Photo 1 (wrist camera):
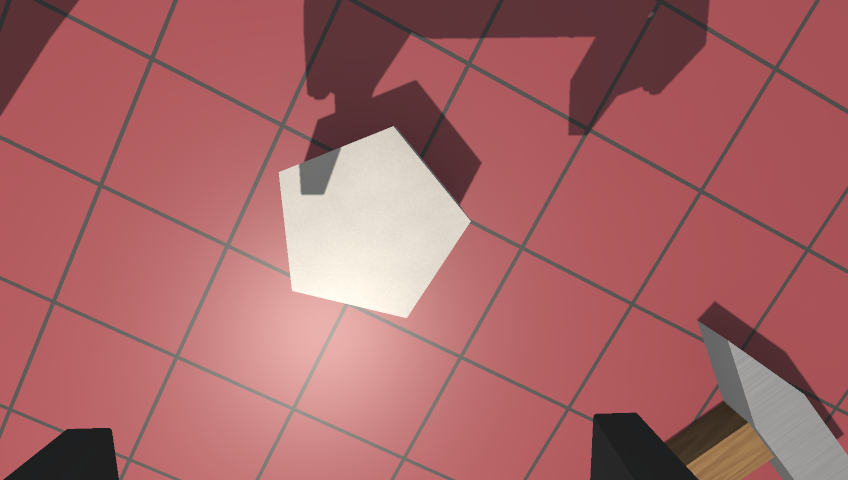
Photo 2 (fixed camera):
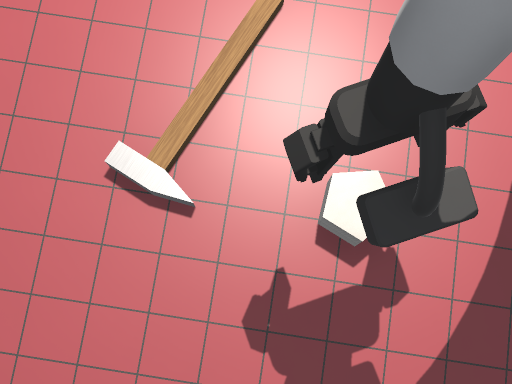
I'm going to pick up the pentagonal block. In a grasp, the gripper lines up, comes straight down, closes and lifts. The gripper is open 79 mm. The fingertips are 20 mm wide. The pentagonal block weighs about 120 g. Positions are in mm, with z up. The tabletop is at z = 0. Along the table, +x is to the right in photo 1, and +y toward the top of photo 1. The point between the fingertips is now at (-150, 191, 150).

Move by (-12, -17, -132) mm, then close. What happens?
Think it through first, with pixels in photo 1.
Open fingertips: (264, 316) and (455, 311)
Their height above the table: 18 mm
Way in: clear.
The fingers overlap it by 25 mm from their tips.
They only catch its edge, so the first finger pushes it aside.
Answer: A finger catches its edge, and pushes it aside.

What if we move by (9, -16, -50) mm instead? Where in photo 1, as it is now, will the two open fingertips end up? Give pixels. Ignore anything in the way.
(261, 414) and (560, 405)

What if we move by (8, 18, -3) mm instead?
(167, 377) and (641, 364)
